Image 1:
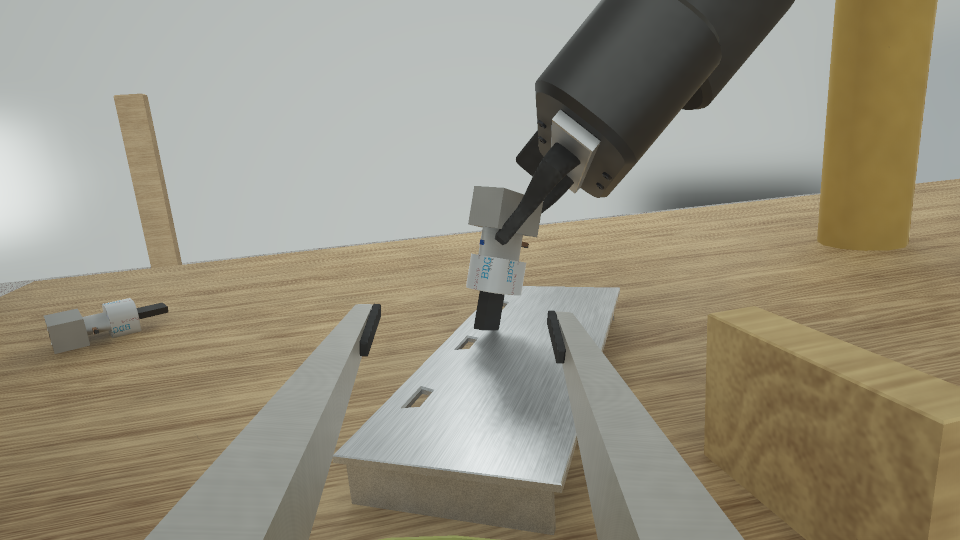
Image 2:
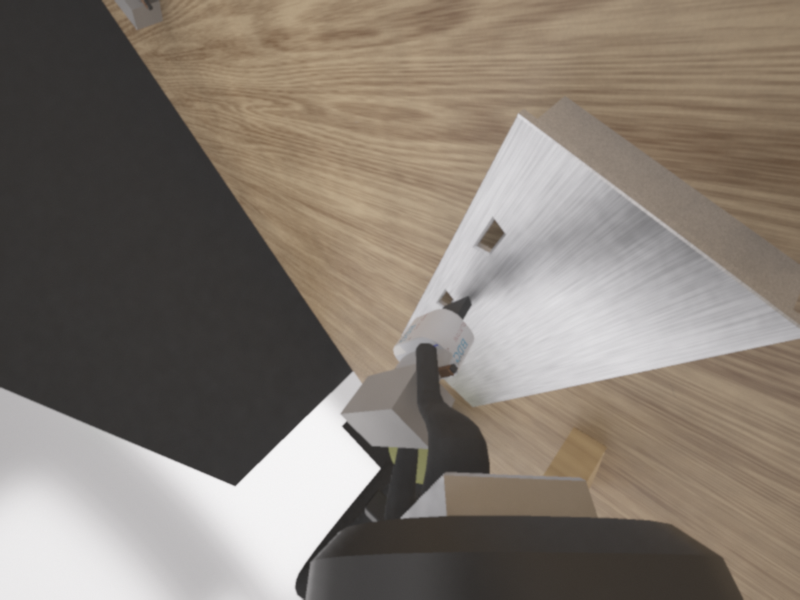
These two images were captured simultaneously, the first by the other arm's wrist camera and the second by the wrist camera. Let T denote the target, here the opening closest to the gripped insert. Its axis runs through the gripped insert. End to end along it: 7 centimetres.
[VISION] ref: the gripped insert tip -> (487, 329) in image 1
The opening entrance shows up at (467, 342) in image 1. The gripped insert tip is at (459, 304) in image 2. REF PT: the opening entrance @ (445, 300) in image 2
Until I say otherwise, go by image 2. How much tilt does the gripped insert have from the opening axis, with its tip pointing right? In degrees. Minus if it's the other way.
-8.0

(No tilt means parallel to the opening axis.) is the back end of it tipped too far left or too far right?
right

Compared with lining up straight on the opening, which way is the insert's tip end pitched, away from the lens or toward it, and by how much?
Away from the lens, 16.8°

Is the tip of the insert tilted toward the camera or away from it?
away

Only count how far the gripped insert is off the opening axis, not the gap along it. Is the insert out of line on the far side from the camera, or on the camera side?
On the camera side, 13 mm.

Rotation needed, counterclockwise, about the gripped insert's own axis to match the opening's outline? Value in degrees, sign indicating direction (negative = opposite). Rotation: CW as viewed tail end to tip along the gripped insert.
21.0

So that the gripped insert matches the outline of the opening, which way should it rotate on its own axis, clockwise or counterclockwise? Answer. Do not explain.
counterclockwise
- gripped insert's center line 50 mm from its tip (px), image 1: (503, 232)
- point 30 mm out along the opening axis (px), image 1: (462, 284)
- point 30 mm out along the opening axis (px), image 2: (405, 340)
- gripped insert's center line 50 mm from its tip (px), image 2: (408, 385)
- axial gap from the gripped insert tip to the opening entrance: 3 mm
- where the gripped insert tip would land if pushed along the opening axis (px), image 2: (462, 300)
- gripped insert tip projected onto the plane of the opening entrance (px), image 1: (487, 334)

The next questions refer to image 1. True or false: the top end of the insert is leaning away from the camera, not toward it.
True

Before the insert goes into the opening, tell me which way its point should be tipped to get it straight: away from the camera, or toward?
Away
